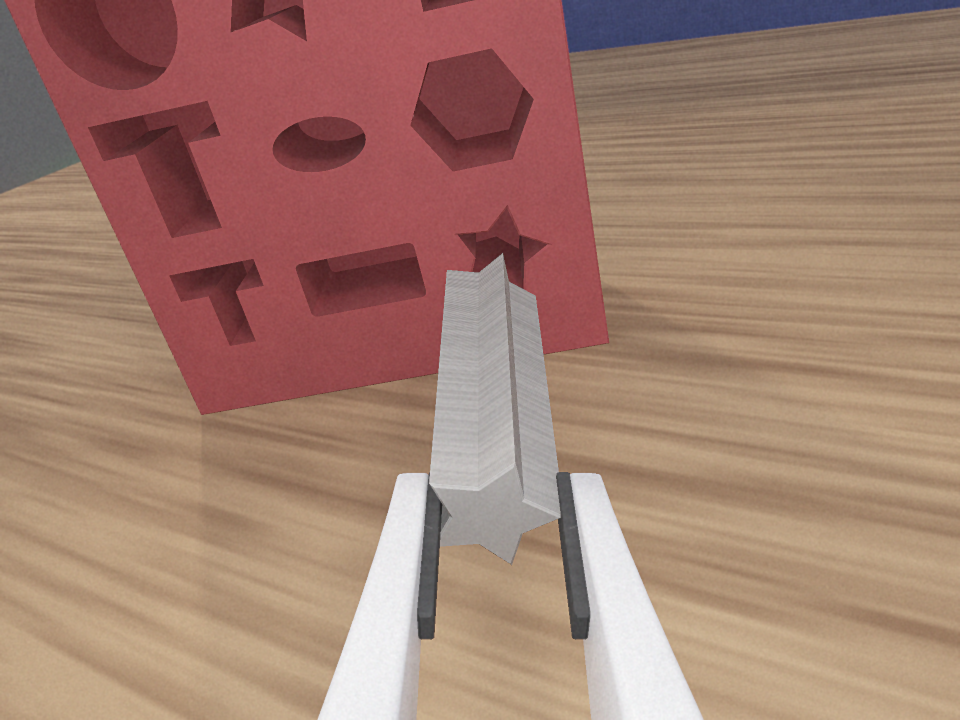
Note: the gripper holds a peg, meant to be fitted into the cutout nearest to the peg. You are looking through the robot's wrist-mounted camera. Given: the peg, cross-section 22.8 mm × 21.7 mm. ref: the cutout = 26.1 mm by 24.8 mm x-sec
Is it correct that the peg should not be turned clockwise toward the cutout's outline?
Yes

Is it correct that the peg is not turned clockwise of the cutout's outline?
No

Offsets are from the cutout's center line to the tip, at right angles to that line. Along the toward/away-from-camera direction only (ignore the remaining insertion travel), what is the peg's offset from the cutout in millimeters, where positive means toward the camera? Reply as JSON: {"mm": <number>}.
{"mm": 4}

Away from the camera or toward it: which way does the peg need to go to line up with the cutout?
away

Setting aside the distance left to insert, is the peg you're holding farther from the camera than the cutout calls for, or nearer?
Nearer

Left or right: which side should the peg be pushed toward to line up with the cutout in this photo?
right

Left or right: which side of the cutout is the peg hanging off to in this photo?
left

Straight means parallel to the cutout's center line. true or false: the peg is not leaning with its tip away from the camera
true

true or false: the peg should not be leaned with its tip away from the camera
false

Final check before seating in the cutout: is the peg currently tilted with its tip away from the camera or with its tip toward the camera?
It is tilted with its tip 2.1° toward the camera.
